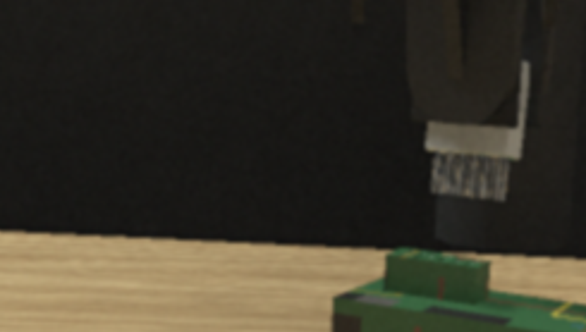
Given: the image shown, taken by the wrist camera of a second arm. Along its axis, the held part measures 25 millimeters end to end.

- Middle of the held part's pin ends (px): (467, 196)
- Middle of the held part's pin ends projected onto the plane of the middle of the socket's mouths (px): (462, 256)
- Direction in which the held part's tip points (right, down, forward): [-0.12, 0.99, 0.01]
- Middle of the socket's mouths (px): (438, 257)
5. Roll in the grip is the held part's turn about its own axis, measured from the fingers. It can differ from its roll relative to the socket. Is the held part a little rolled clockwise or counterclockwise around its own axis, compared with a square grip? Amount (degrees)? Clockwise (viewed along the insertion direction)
Counterclockwise, 3 deg
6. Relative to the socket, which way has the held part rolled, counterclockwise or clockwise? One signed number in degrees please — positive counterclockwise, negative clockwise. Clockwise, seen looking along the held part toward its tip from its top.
-7
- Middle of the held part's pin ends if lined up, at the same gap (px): (442, 196)
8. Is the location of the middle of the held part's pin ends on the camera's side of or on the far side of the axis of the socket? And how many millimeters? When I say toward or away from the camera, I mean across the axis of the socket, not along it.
Can't tell exactly from this view: probably between 0 mm and 10 mm to the far side. A closer look or another angle would help.
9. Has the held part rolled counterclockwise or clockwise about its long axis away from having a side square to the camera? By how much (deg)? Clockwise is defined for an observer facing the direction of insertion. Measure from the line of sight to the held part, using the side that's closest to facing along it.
Clockwise, 27 deg
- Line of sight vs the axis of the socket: 79 deg
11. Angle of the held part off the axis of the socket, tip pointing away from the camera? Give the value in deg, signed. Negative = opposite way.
-8
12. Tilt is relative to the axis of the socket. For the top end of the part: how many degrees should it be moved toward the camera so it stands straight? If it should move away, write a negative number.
+8°
